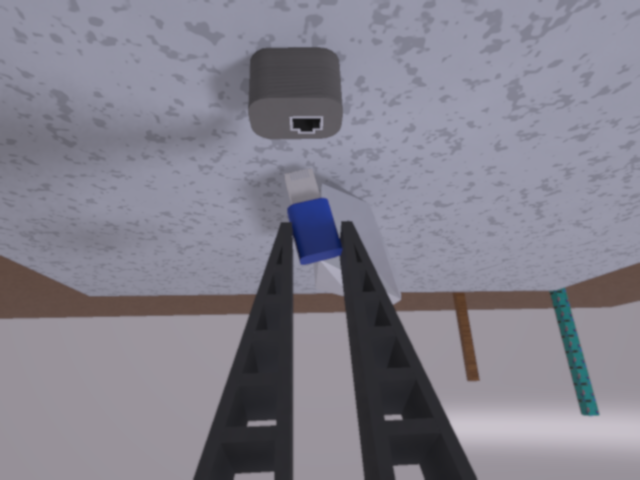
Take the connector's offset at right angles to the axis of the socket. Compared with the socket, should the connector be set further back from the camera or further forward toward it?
Further forward
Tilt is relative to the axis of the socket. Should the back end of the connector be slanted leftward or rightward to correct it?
It should be slanted leftward.
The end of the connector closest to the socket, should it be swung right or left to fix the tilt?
It should be swung right.
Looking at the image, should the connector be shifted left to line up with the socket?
No
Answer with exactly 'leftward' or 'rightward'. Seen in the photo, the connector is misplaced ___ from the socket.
leftward
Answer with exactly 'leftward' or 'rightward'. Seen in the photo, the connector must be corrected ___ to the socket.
rightward
